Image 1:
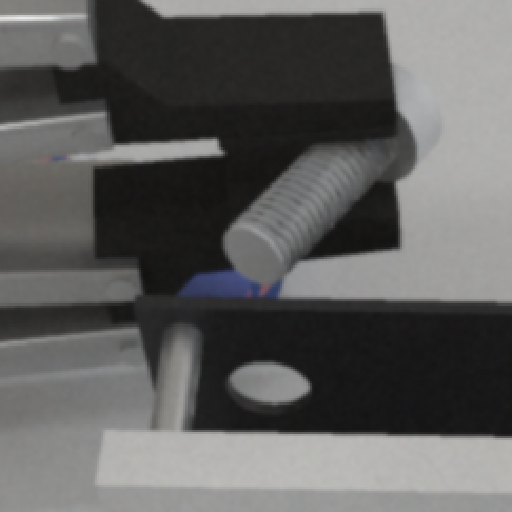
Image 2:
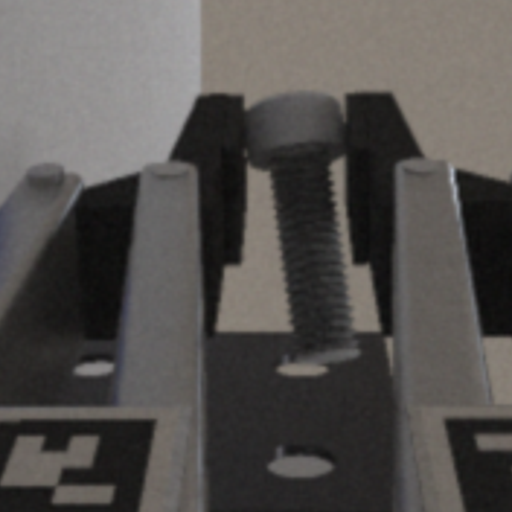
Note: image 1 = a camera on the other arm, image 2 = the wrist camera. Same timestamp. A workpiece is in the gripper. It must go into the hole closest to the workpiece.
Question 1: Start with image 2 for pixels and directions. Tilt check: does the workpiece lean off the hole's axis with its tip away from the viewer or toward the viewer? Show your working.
If it were straight, the workpiece would be seen about 69° from end-on
It's seen about 96° from end-on
Its tail end leans 96 - 69 = 27° away from the viewer, so its tip points toward the viewer
Answer: toward

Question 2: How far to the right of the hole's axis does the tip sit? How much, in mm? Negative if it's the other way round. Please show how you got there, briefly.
Tip at (327, 359), hole at (300, 460)
Gap along the axis ≈ 17.3 mm
Pushed straight in, it lands at (328, 471)
Its miss has a component of 27.8 px to the right
Scale that way ≈ 6.72 px/mm
Offset = 27.8 / 6.72 = 4.1 mm
Answer: 4.1

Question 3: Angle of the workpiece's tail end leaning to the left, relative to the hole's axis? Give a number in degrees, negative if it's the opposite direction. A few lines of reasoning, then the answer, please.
Tip at (327, 359)
30 mm back along its center line: (299, 162)
If it were straight, that would be at (325, 157)
The difference has a component of 26.6 px to the left
At about 6.81 px/mm, that's 26.6 / 6.81 = 3.9 mm
Its tail end leans asin(3.9 / 30) = 7° that way, so its tip points to the right
Answer: 7

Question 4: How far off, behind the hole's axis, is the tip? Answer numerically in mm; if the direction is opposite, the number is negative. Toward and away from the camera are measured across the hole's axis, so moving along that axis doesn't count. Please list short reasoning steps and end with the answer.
Image 2: tip at (327, 359), hole at (300, 460)
Image 1: tip at (252, 256), hole at (270, 377)
Let g be the gap along the axis, d the offset away from image 2's camera, and s the offset to the right in image 2
s ≈ 4.1 mm
In image 2 it looks 14.0 mm out along the axis: 0.9 g + 0.44 d - 0.01 s = 14.0
In image 1 it looks -4.1 mm across the axis (right is positive): 0.99 d - 0.16 s = -4.1
Solving: g = 17.3 mm, d = -3.5 mm
Answer: -3.5
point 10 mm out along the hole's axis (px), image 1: (276, 319)
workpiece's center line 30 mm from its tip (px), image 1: (367, 138)
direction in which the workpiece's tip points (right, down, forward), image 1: [-0.47, 0.66, -0.58]
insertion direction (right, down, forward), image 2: [0.02, 0.99, 0.16]
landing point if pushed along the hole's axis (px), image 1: (240, 357)

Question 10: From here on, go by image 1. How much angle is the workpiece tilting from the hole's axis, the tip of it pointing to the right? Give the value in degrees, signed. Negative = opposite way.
-28
